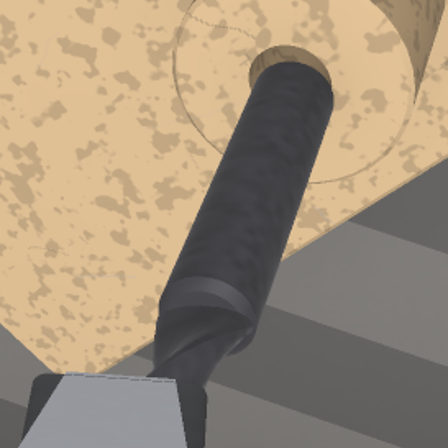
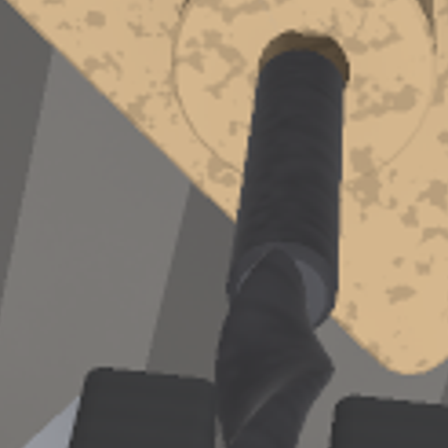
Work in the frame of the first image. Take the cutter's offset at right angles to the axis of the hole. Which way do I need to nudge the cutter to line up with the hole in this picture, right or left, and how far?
Left, 1 mm
